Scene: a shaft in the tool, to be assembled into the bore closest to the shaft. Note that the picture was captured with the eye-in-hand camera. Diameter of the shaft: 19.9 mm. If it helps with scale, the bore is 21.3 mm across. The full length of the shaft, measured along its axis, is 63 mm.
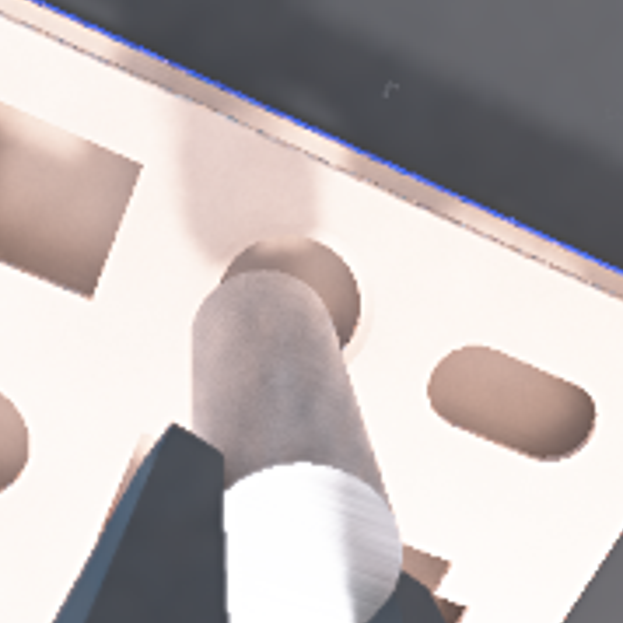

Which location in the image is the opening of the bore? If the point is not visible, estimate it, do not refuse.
(288, 308)
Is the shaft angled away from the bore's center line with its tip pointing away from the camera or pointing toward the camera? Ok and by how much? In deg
Away, 2°
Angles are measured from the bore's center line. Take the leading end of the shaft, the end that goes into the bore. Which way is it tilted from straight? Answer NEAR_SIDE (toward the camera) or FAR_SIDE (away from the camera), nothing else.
FAR_SIDE
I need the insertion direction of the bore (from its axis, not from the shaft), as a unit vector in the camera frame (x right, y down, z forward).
[0.00, -0.51, 0.86]
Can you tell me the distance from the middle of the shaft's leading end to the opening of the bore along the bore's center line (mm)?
12.5 mm
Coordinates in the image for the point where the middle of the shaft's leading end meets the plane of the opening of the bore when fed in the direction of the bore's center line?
(263, 310)
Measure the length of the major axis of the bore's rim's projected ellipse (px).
145 px
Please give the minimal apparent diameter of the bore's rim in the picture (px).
138 px
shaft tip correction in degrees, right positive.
4
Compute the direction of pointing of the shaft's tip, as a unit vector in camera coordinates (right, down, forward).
[-0.07, -0.48, 0.87]
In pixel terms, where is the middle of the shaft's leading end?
(262, 341)
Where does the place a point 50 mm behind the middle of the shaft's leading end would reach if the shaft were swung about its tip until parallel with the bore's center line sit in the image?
(253, 514)
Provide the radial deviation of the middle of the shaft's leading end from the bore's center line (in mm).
3.6 mm
